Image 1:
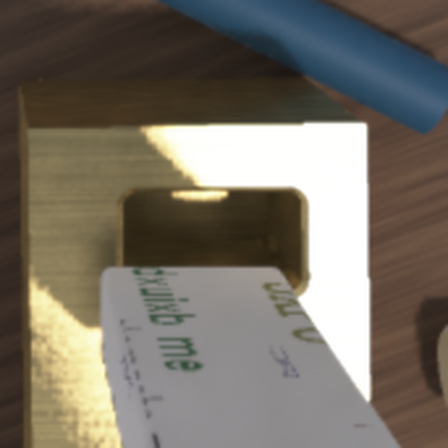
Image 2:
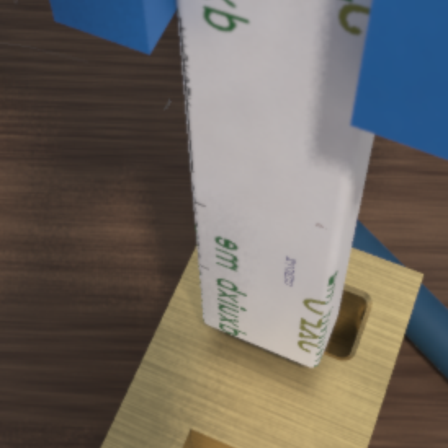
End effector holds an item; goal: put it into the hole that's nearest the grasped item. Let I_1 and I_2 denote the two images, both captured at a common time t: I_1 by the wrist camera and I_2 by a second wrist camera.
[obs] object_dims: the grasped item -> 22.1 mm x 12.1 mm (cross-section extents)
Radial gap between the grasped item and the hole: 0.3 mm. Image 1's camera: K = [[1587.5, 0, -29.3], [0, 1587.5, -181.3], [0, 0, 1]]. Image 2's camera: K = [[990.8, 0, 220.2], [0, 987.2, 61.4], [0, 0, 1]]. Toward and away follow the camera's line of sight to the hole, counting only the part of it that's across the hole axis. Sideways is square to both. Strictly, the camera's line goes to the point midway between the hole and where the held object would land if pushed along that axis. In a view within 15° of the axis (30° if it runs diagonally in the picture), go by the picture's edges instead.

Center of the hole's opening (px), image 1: (213, 243)
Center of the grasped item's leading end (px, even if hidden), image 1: (190, 314)
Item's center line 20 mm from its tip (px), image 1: (214, 368)
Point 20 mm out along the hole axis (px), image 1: (240, 290)
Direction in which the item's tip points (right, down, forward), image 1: [0.01, 0.01, 1.00]
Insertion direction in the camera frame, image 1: [0.00, 0.00, 1.00]
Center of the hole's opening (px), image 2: (301, 305)
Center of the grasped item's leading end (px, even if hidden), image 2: (270, 317)
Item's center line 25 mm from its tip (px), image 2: (274, 258)
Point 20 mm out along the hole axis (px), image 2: (308, 261)
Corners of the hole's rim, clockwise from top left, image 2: (258, 255), (370, 297), (348, 359), (233, 313)
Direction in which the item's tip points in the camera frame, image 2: [0.02, 0.59, 0.81]
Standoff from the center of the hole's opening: 6.4 mm
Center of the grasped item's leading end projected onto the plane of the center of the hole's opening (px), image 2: (269, 330)
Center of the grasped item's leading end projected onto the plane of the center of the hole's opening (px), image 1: (183, 298)
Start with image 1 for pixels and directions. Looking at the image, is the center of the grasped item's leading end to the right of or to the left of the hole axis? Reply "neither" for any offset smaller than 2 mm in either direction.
Left
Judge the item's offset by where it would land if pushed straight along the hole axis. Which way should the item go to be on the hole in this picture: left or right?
right
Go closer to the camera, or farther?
Closer.
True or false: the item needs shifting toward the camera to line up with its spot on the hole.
True
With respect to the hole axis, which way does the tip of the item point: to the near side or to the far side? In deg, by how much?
1° to the far side
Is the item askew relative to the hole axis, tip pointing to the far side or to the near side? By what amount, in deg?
1° to the far side
